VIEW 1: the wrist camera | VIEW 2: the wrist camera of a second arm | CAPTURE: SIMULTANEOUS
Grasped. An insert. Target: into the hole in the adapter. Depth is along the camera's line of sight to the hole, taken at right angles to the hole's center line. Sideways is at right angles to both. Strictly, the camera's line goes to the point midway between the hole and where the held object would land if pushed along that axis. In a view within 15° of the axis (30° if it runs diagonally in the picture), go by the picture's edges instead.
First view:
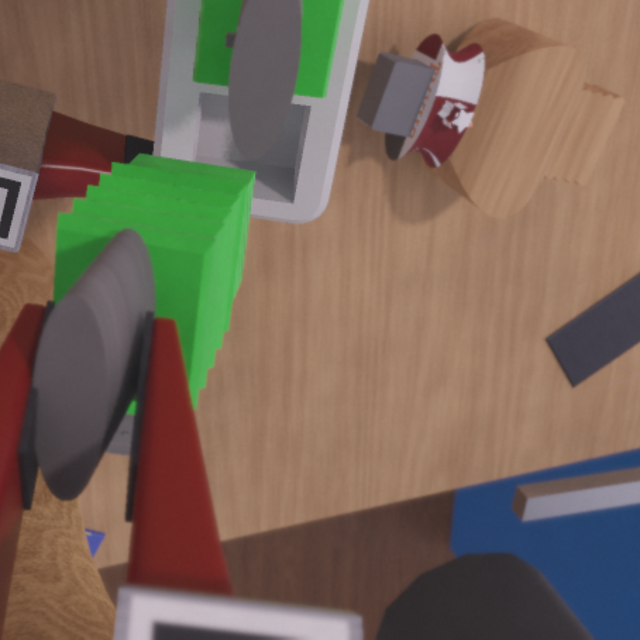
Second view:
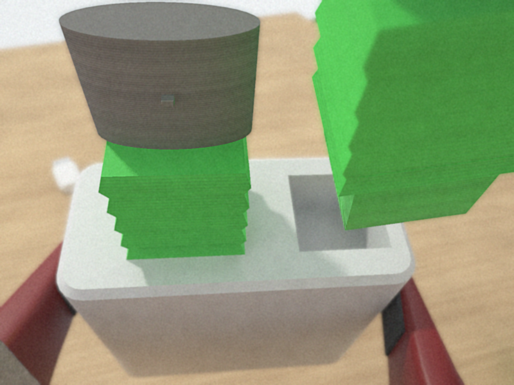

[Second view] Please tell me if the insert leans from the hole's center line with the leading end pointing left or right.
Right
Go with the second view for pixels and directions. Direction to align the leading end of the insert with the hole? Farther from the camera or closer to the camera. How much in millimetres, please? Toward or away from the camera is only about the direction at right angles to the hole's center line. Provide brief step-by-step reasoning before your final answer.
The second view: leading end at (388, 173), hole at (337, 209)
The first view: leading end at (192, 215), hole at (247, 149)
Let g be the gap along the axis, d the offset away from the second view's camera, and s the offset to the right in the second view
s ≈ 5.4 mm
In the second view it looks 8.0 mm out along the axis: 0.58 g + 0.81 d - 0.04 s = 8.0
In the first view it looks -6.9 mm across the axis (right is positive): 0.84 d - 0.54 s = -6.9
Solving: g = 20.8 mm, d = -4.7 mm
Final answer: Farther, 4.7 mm
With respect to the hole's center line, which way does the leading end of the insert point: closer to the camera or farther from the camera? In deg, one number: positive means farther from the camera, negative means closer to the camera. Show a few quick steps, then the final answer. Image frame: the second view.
If it were straight, the insert would be seen about 42° from end-on
It's seen about 31° from end-on
Its back end leans 42 - 31 = 11° closer to the camera, so its leading end points farther from the camera
Final answer: 11
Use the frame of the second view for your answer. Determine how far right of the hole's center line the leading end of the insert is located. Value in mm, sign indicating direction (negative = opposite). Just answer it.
5.4
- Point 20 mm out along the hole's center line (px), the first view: (240, 206)
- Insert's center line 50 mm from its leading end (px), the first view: (86, 375)
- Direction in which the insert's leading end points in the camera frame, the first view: [0.28, -0.32, 0.90]
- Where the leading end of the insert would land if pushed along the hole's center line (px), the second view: (354, 239)
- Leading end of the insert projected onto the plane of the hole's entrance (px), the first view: (204, 154)
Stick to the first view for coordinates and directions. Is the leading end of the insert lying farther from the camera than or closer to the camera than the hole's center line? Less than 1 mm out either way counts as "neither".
Farther
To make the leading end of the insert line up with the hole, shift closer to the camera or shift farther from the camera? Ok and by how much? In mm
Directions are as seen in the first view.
Closer, 2.3 mm
